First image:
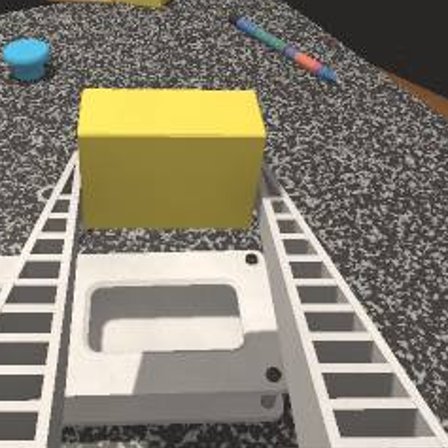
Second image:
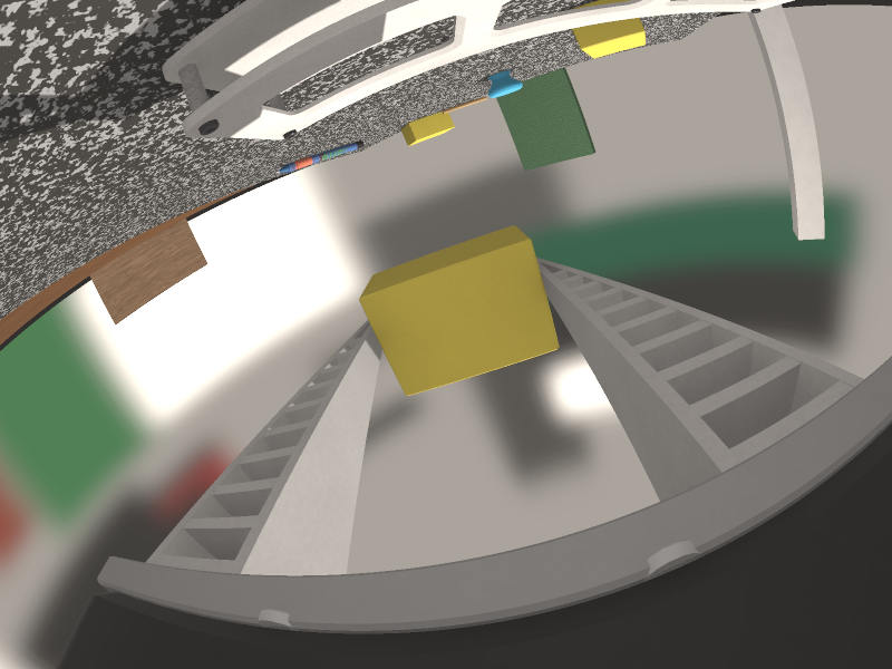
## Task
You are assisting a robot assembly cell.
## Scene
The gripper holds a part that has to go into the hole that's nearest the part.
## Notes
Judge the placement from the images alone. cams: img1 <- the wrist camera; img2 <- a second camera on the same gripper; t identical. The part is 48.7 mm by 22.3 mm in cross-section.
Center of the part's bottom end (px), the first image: (166, 204)
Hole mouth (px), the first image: (164, 313)
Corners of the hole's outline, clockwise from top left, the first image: (91, 284), (235, 281), (246, 346), (86, 350)
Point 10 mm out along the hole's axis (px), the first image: (164, 296)
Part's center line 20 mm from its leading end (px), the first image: (168, 152)
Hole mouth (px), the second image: (363, 71)
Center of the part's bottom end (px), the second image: (442, 257)
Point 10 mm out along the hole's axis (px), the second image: (376, 100)
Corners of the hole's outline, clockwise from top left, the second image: (255, 111), (459, 15), (455, 48), (296, 120)
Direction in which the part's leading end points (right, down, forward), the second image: [-0.34, -0.86, -0.39]
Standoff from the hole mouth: 59.0 mm
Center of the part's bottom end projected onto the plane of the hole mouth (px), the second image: (359, 68)
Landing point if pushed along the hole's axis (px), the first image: (166, 322)
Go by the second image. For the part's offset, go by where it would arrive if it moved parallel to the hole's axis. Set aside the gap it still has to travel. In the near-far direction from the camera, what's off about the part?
It's too near the camera.
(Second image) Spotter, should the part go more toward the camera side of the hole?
No
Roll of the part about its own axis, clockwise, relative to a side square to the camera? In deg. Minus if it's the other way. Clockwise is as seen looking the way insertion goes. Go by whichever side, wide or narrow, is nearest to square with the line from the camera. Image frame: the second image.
-5
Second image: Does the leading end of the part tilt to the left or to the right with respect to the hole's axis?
Right
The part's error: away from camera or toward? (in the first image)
Toward the camera.
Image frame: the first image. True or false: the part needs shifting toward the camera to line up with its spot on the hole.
False
